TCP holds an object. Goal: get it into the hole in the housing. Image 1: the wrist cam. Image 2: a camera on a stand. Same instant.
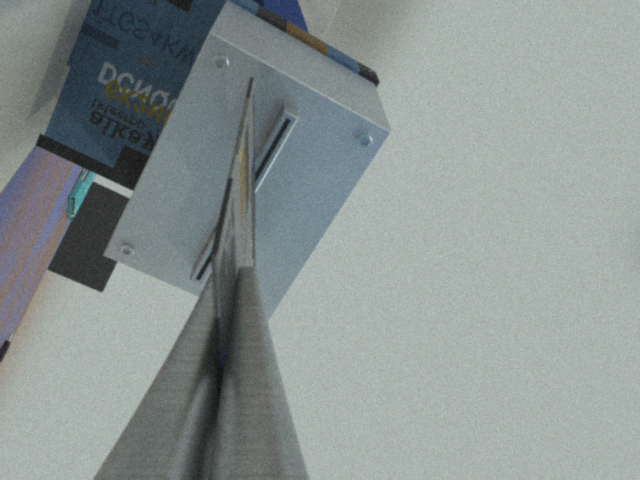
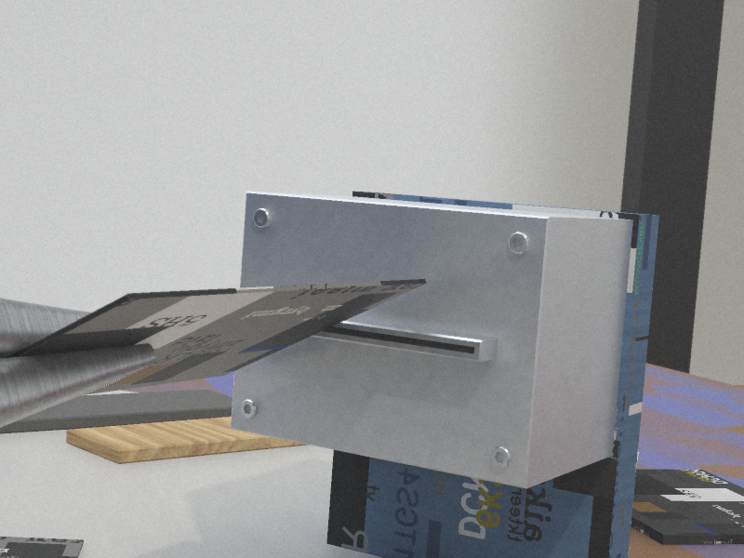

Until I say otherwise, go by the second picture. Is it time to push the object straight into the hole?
Not yet. Roll the object 28 deg clockwise, as seen from its back end. Shift the object 1.5 mm down in the image and 8.1 mm closer to the camera. Then push it straight in.
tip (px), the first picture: [253, 179]
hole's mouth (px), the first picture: [240, 204]
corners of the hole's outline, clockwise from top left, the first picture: [284, 121], [289, 123], [201, 278], [196, 276]
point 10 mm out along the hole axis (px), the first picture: [237, 221]
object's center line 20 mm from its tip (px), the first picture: [248, 213]
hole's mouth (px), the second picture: [355, 333]
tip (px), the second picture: [320, 329]
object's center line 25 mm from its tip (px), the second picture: [247, 336]
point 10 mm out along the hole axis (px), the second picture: [328, 336]
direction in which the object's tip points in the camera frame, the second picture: [0.52, -0.02, 0.85]
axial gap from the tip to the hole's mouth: 0.2 mm
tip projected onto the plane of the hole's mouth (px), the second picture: [321, 329]
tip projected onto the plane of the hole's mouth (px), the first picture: [253, 179]
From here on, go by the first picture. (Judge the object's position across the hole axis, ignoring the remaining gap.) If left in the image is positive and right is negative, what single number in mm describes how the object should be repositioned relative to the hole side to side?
+2.4 mm
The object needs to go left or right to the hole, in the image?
Left
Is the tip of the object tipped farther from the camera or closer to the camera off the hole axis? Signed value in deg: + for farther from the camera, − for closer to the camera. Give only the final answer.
0
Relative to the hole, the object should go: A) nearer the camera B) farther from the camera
B
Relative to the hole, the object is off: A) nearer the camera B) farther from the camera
A
